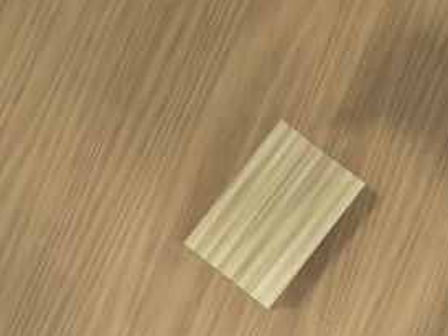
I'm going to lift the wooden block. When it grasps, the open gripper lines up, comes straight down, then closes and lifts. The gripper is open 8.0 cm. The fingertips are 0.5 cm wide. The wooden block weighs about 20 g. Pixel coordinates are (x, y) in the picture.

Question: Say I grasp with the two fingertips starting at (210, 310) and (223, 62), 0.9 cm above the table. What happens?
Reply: It slips out as the fingers close.
